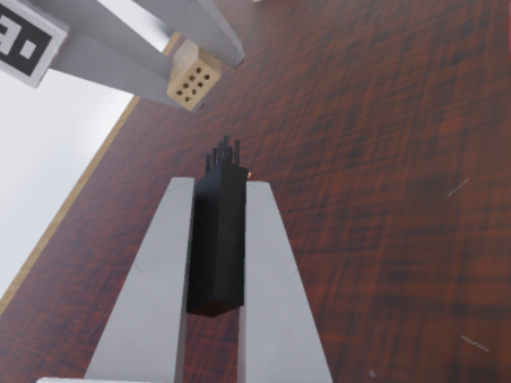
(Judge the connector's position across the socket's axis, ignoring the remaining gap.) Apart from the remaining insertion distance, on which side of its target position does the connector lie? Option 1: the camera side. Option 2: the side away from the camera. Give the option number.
2

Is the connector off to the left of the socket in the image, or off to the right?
It's off to the right.

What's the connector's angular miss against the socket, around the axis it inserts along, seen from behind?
10 degrees counterclockwise

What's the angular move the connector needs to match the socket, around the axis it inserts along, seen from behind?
10 degrees clockwise

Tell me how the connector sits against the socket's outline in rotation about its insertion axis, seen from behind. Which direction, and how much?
Counterclockwise, 10 degrees

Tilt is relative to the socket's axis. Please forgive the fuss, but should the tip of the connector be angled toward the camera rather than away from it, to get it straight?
No

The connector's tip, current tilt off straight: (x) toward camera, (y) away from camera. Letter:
x

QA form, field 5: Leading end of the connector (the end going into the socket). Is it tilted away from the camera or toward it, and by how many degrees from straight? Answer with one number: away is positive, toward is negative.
-20°

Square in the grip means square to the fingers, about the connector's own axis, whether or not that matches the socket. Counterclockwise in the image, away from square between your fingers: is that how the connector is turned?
No

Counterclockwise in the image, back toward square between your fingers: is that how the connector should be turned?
Yes

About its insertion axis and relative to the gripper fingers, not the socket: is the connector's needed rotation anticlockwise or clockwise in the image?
anticlockwise
